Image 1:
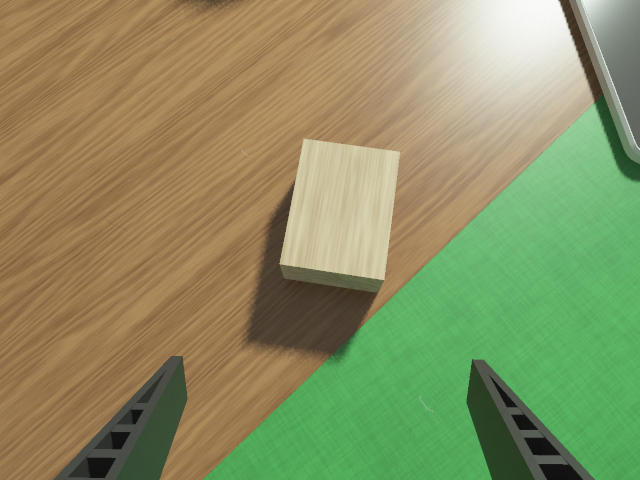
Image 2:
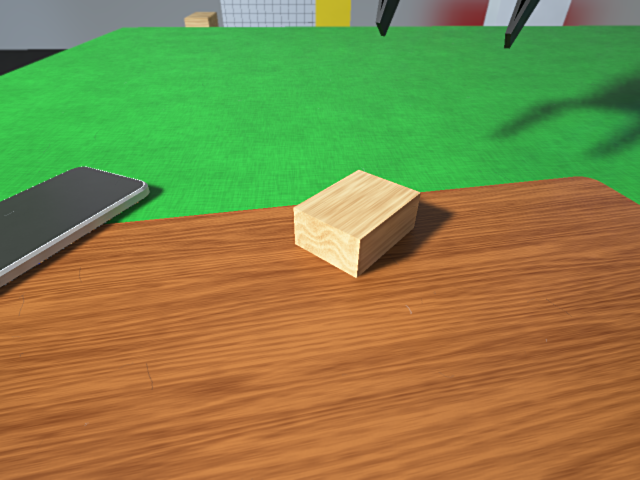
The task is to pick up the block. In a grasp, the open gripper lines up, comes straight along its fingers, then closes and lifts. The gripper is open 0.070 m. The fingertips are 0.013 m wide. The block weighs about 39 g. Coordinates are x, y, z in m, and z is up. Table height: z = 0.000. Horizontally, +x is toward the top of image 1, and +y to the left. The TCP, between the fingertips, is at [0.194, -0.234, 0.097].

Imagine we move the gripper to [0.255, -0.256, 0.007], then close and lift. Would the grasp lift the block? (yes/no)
no

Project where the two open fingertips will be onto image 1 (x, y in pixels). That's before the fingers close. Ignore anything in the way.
[297, 247] and [451, 248]

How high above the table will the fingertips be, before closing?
0.007 m
